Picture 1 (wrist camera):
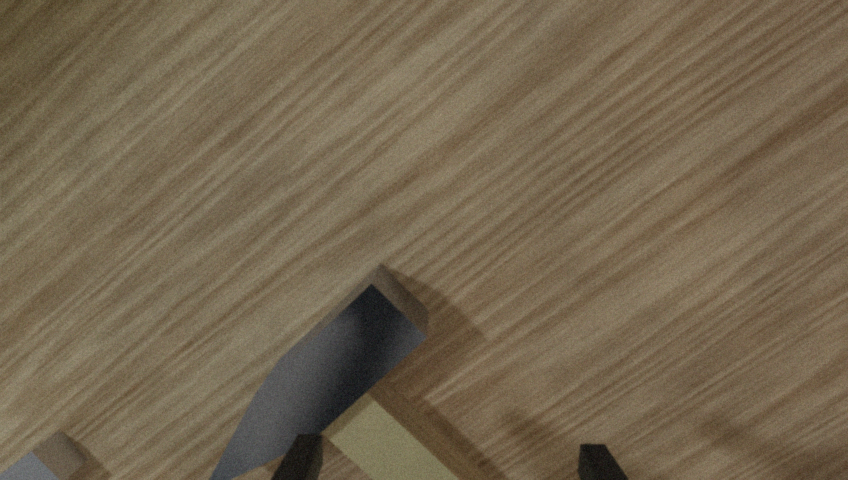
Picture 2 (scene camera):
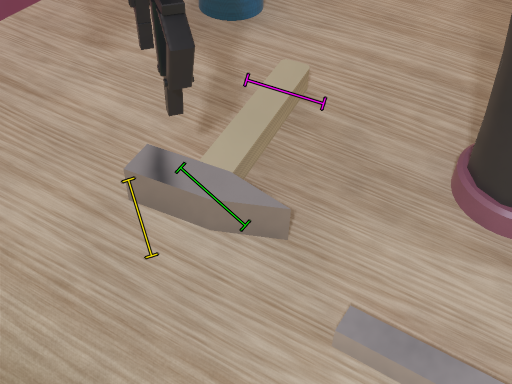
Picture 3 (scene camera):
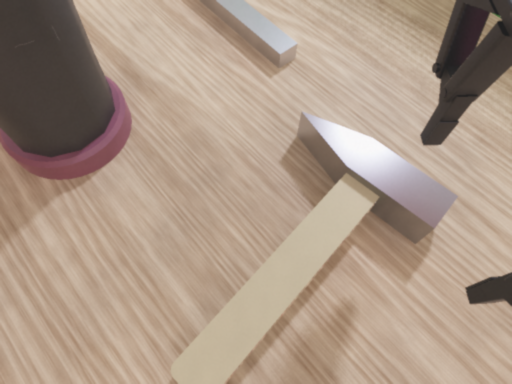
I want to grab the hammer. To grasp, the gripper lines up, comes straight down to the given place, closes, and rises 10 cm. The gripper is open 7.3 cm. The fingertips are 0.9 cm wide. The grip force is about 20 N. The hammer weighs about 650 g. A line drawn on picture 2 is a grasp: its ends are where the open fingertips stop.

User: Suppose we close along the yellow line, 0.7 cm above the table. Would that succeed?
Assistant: No.
